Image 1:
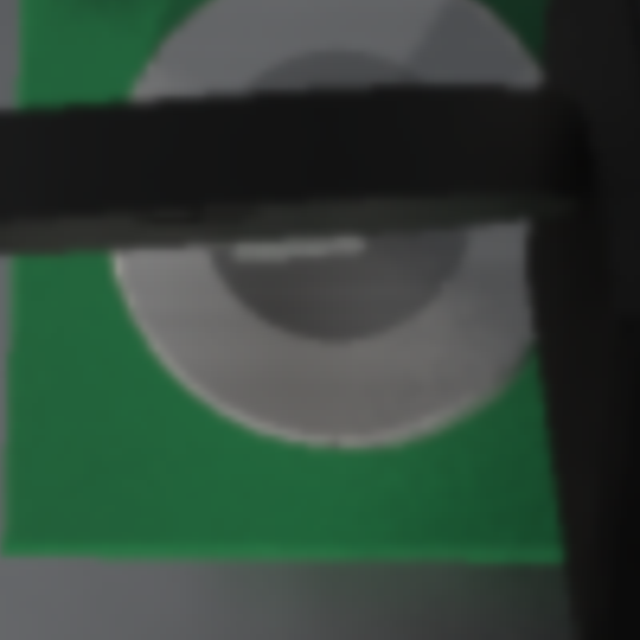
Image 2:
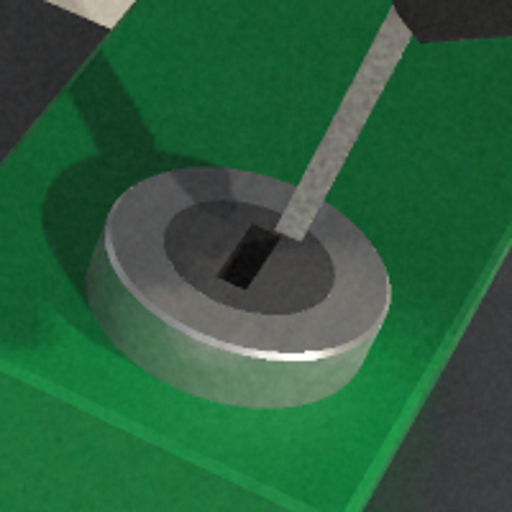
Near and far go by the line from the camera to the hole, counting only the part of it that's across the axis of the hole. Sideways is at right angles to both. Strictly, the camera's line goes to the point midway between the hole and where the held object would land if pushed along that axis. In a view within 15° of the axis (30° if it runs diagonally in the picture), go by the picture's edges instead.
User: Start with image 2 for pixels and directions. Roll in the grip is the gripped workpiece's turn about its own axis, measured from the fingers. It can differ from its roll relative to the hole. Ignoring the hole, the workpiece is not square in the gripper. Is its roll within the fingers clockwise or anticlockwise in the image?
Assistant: Anticlockwise
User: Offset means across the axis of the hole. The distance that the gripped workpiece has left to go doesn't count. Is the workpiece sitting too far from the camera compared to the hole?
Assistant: No
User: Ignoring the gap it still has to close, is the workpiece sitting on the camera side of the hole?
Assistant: Yes
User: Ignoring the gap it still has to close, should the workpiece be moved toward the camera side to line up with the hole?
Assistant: No
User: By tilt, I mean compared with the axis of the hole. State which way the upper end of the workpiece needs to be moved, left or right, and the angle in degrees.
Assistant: Left, 3 degrees
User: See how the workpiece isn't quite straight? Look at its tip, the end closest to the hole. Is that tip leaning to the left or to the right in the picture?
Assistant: Left
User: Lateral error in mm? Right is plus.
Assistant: 2 mm
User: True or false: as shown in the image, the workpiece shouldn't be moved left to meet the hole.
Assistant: False
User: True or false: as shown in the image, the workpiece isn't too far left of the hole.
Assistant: True
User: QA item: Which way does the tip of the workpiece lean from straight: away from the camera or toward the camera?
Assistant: The tip leans 7° toward the camera.
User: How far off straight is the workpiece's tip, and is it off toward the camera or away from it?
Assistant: 7°, toward the camera
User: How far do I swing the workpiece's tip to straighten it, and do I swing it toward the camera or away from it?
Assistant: 7°, away from the camera
